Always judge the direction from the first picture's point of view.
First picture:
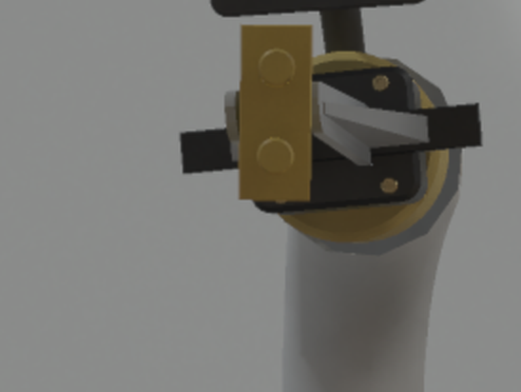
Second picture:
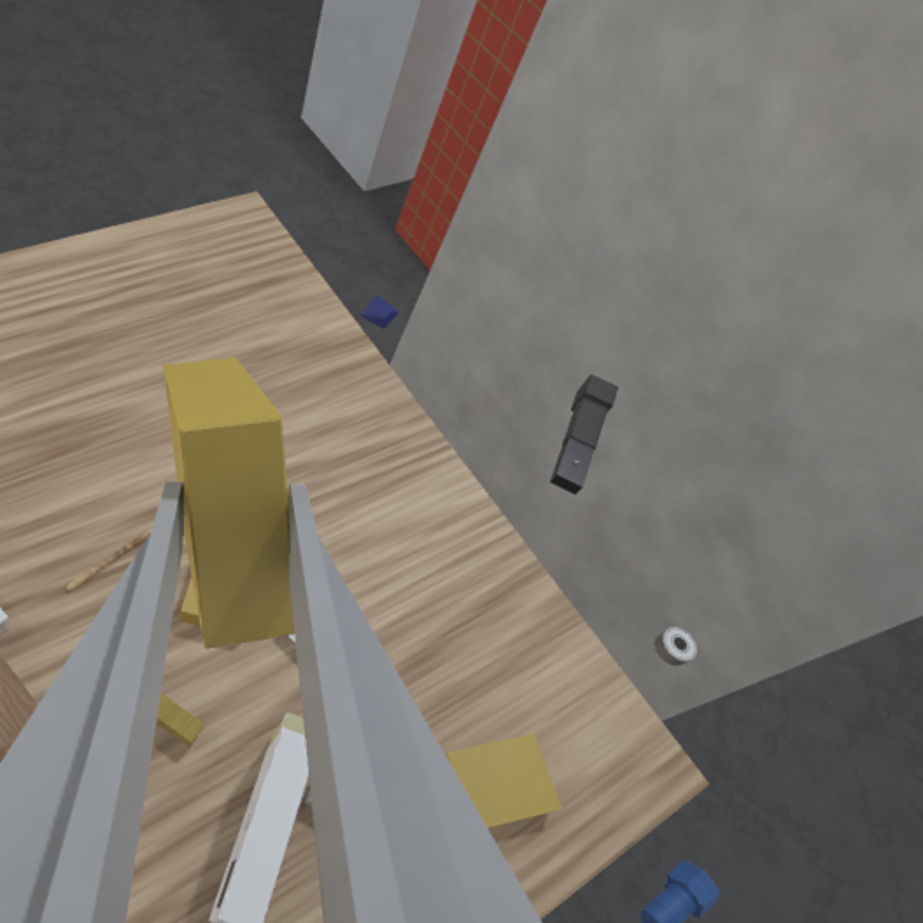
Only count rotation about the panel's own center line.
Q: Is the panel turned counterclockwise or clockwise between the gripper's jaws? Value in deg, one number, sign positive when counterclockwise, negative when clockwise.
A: -6
